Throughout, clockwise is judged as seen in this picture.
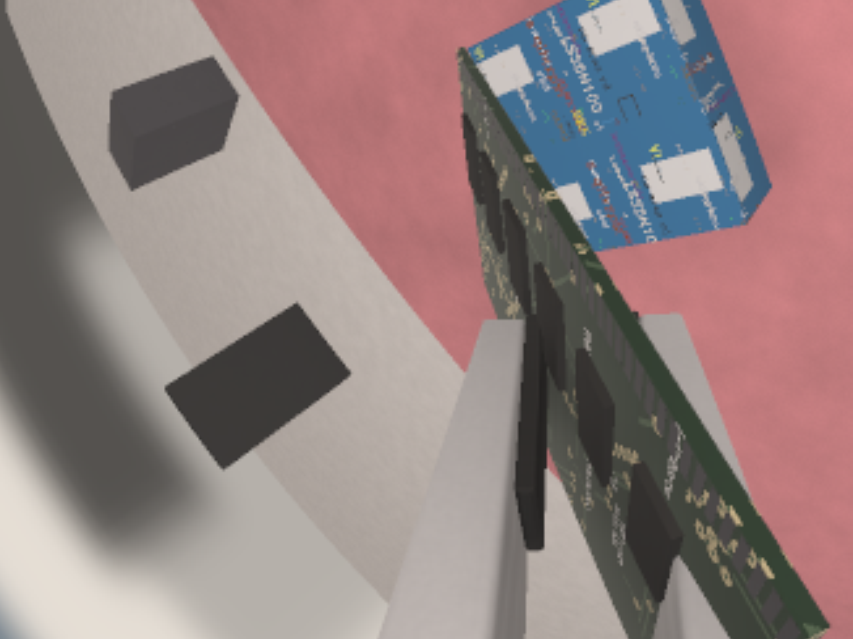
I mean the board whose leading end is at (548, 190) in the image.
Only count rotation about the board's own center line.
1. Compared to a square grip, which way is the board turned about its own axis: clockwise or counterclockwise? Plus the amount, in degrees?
Counterclockwise, 19 degrees
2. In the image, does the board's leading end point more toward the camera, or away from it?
Toward
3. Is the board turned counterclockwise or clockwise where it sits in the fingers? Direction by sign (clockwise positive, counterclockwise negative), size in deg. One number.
-19
